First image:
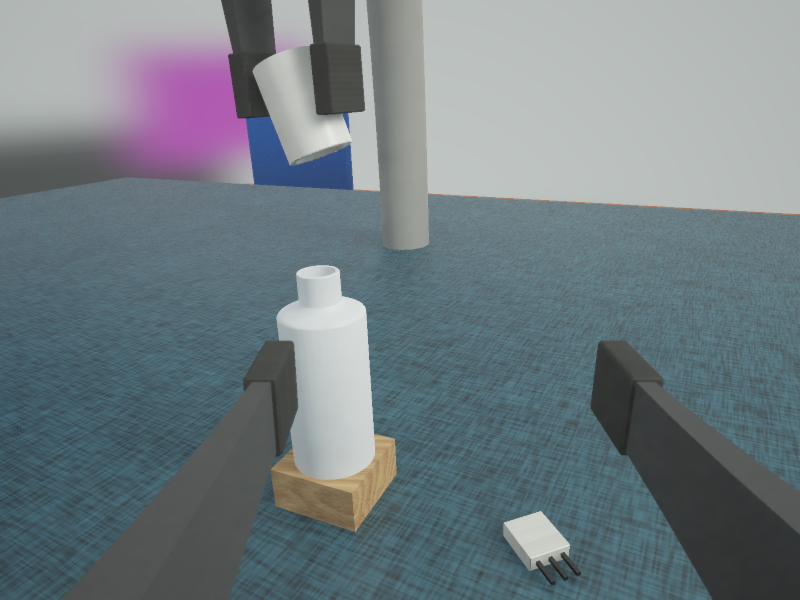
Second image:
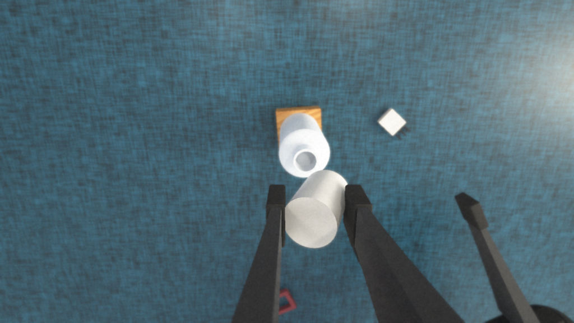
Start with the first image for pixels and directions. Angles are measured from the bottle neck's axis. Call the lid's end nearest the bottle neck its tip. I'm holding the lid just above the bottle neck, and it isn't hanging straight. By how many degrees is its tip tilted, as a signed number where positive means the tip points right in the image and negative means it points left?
17°
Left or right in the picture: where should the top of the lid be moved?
Right
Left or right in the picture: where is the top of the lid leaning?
Left
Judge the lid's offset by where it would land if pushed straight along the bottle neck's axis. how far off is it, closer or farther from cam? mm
closer, 5 mm
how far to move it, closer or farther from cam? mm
farther, 5 mm
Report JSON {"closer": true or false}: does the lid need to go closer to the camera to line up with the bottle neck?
{"closer": false}
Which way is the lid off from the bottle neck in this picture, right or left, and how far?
Right, 5 mm
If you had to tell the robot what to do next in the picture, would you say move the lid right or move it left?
I'd say move it left.
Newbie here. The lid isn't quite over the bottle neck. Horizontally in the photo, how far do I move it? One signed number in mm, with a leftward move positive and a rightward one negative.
+5 mm
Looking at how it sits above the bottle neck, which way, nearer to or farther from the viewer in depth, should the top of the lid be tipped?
Toward the viewer
